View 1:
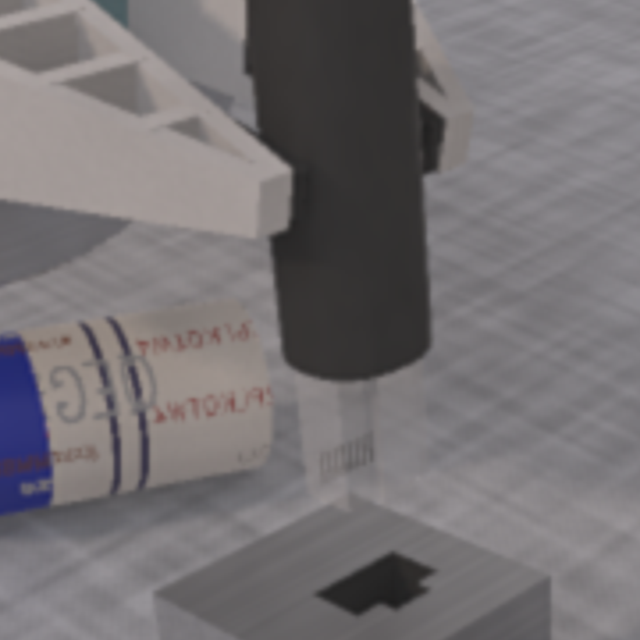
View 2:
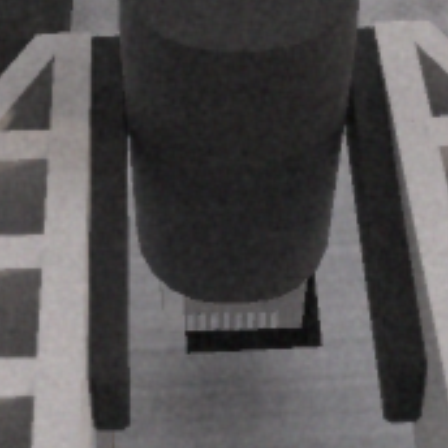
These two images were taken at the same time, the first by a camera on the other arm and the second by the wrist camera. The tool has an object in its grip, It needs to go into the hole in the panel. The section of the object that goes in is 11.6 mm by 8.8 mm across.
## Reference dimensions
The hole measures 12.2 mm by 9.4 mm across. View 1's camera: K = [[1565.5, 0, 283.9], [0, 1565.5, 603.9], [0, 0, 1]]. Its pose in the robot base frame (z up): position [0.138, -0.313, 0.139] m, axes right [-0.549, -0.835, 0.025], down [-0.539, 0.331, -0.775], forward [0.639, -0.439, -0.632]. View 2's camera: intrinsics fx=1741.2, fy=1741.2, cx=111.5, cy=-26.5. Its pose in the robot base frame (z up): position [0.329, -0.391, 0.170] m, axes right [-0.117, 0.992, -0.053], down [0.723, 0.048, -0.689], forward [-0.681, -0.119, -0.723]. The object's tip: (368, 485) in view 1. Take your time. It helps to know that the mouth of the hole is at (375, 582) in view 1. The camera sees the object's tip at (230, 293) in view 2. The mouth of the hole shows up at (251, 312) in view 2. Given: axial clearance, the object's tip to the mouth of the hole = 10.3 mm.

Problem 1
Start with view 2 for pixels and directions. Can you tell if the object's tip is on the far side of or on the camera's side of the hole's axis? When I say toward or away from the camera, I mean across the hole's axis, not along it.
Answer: Camera's side
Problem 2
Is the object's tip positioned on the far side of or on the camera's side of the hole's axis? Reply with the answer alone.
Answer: Camera's side
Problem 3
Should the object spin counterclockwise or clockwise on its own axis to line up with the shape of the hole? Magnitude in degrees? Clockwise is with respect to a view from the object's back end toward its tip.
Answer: 1 degree counterclockwise
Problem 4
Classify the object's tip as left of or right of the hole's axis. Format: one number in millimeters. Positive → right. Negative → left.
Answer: -1.9
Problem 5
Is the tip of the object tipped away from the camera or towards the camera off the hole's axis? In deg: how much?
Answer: 0 degrees
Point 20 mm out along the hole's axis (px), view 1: (361, 413)
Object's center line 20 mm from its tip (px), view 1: (354, 307)
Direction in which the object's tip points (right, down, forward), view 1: [0.10, 0.85, 0.51]
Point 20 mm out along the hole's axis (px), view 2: (256, 220)
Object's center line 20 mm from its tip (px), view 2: (232, 192)
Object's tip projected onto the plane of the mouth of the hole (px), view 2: (229, 337)
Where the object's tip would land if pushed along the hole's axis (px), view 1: (375, 568)
